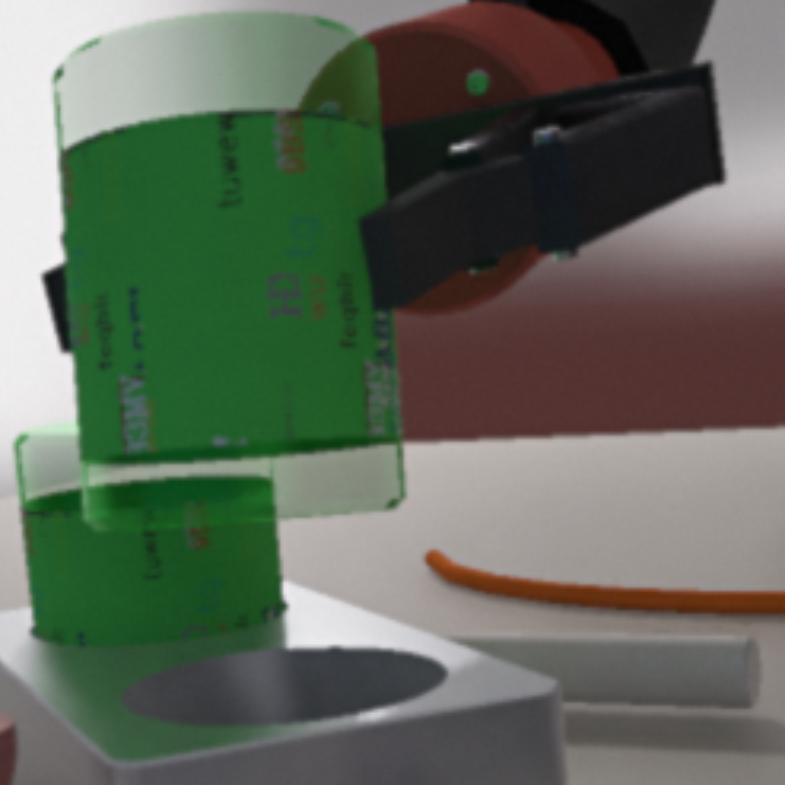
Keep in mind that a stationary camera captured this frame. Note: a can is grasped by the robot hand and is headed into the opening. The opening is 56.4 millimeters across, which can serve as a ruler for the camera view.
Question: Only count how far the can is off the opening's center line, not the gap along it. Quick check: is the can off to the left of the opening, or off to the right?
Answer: It's off to the left.

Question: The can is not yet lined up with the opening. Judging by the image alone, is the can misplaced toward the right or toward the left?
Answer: Toward the left

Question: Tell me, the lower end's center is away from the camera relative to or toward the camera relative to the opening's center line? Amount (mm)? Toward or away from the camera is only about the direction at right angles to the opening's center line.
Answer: Unclear from this view: probably between 10 mm toward and 1 mm away. I'd look again from closer, or from another side.

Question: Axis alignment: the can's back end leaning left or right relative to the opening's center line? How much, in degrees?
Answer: Right, 1°

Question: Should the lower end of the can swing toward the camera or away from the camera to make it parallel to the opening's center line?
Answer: Away

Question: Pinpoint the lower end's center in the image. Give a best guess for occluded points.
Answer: (245, 520)

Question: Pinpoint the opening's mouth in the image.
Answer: (283, 682)

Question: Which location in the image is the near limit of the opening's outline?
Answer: (288, 724)

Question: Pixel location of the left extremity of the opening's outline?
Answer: (121, 696)

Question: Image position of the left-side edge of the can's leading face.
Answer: (98, 531)

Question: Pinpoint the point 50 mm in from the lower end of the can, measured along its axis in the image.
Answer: (224, 222)

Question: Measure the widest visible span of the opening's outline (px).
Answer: 326 px

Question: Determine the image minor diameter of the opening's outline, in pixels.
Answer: 76 px

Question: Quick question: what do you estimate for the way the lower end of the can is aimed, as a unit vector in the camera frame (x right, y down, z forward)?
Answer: [0.07, 1.00, 0.03]

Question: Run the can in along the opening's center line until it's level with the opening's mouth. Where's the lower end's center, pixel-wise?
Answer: (260, 687)
